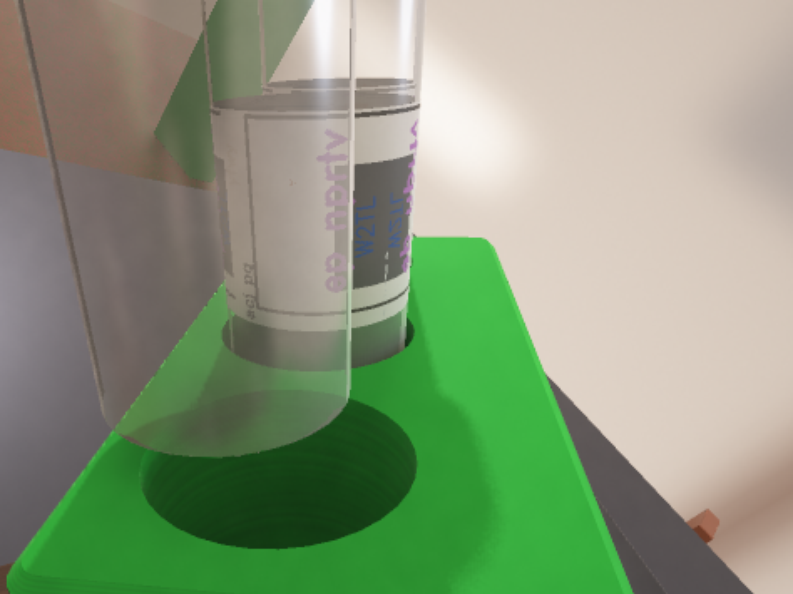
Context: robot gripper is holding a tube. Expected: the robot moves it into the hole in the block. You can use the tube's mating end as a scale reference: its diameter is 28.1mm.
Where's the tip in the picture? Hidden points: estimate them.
[228, 395]

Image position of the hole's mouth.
[278, 454]

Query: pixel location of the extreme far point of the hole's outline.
[270, 390]

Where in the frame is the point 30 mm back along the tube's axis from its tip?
[201, 108]

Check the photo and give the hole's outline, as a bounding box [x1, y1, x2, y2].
[139, 389, 416, 549]

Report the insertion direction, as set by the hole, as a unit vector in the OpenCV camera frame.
[0.02, 0.86, 0.51]

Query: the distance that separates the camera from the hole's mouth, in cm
7.2 cm

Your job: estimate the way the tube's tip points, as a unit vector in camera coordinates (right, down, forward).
[0.02, 0.86, 0.51]

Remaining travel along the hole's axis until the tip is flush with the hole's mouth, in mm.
5 mm

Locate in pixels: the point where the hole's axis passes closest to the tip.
[276, 416]

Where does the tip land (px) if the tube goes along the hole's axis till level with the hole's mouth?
[231, 431]

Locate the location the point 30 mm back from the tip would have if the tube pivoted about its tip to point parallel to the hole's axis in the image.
[201, 108]

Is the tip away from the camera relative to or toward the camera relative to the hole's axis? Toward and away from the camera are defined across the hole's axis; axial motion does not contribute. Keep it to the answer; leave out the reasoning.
away
